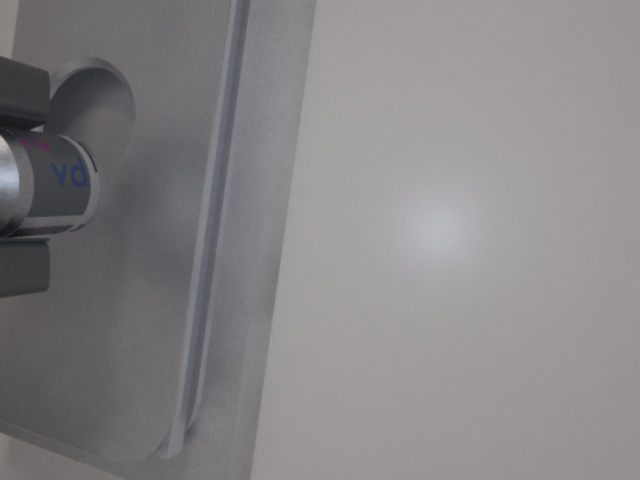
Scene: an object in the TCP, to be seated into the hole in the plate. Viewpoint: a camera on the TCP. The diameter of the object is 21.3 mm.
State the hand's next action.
Tilt the object's back end 6° toward the top of the picture and 5° further from the camera, pivoting on its leading end. Shift the object 14.6 mm toward the top of the picture and 12.2 mm further from the camera. Then guide it straight in.
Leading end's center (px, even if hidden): (71, 185)
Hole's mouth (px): (80, 124)
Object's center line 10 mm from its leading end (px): (34, 183)
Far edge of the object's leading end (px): (41, 176)
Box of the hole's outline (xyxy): [34, 64, 129, 184]
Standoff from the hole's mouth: 9.8 mm
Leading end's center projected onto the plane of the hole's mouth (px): (104, 190)
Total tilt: 8°
